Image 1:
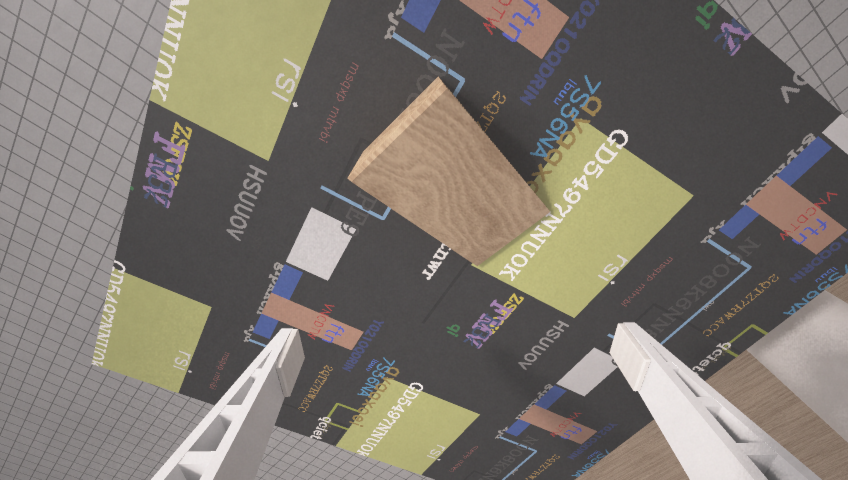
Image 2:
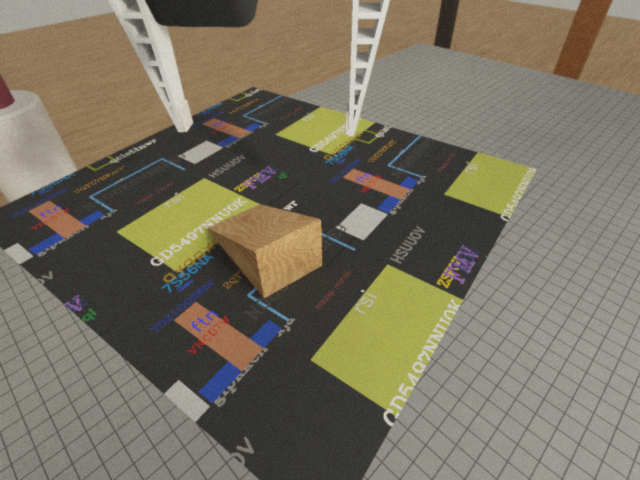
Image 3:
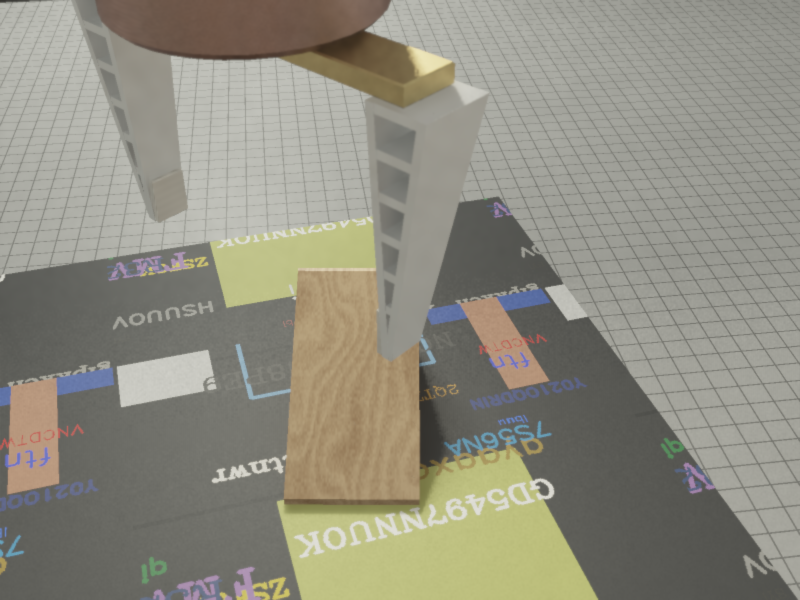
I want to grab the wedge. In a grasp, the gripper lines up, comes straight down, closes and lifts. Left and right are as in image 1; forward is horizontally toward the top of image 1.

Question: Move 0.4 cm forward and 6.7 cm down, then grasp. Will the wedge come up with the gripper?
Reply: No
